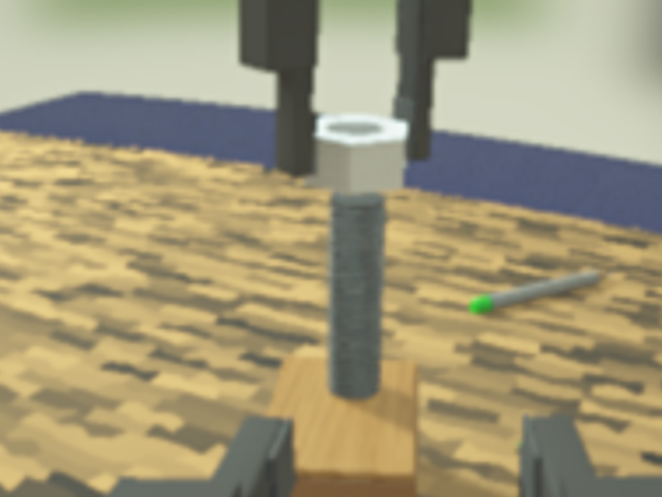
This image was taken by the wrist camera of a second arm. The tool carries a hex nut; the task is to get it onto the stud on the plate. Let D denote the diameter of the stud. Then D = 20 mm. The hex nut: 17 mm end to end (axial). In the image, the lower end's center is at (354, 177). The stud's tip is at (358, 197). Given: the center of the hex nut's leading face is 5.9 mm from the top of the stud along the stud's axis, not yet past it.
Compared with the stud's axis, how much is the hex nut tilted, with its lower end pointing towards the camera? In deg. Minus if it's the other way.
-2.5

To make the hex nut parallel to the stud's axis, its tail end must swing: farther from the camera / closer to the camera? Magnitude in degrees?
2.5° farther

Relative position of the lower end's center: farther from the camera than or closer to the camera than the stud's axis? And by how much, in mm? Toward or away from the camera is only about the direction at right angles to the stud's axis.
Unclear from this view: probably between 9.0 mm closer and 9.0 mm farther. I'd look again from closer, or from another side.

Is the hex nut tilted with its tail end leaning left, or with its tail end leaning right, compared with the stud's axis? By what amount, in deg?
0.1° right

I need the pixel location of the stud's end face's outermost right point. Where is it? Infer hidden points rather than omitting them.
(385, 197)

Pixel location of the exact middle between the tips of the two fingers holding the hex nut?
(355, 165)

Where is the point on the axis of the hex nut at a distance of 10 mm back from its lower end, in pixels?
(355, 148)

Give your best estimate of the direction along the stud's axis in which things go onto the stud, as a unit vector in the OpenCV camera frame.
[-0.06, 0.91, 0.41]

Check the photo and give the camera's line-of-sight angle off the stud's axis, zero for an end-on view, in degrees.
73.7

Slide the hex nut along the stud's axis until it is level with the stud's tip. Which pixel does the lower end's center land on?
(353, 195)

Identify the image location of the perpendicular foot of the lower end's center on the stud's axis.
(358, 179)

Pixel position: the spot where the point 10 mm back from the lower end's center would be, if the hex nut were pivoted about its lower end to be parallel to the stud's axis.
(355, 148)
